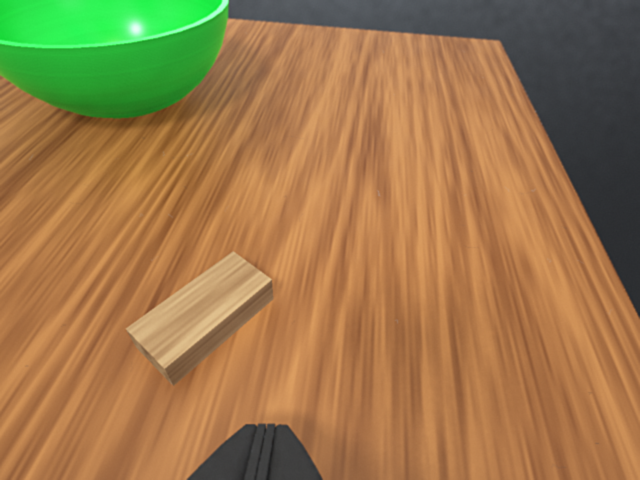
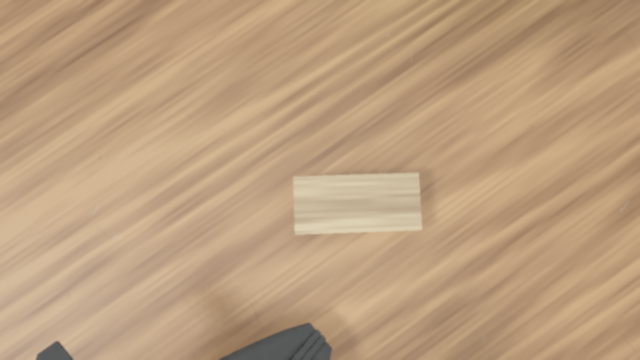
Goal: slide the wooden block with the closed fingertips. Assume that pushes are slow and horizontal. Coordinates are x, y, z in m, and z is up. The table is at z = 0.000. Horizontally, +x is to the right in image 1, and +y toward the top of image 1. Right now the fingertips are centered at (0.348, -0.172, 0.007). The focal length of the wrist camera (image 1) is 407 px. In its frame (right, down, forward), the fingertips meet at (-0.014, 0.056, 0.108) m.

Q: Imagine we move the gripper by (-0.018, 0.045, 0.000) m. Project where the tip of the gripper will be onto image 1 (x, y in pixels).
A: (224, 306)

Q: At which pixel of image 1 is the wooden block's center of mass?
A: (205, 312)

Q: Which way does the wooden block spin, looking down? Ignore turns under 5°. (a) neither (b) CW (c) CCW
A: c

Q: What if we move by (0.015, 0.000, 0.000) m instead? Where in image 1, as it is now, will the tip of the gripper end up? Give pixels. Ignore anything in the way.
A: (323, 451)

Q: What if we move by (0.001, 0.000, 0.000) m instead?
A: (271, 450)

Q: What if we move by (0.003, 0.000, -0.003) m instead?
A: (278, 455)
